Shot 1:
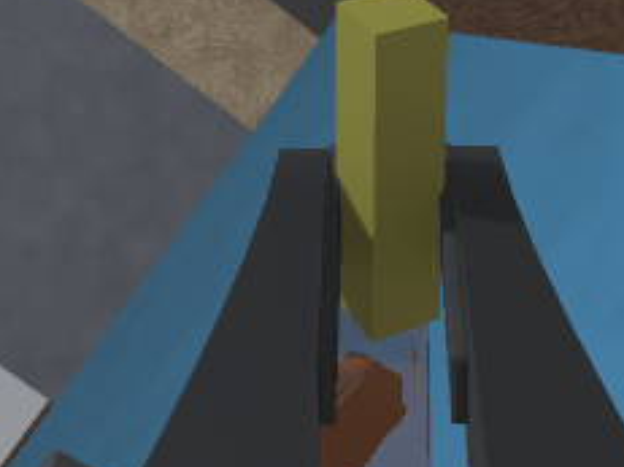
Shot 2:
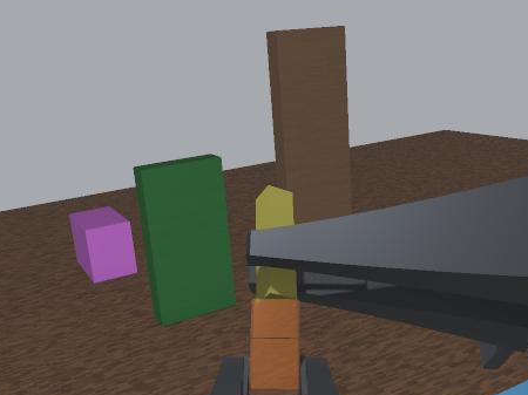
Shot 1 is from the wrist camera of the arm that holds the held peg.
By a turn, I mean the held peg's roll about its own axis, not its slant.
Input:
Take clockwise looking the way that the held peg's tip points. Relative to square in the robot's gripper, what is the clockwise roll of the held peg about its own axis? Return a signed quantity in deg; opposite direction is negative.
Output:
-29

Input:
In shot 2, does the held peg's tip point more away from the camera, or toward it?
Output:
Toward

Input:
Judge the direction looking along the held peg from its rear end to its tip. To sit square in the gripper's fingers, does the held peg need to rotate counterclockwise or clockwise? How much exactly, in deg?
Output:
Clockwise, 29°
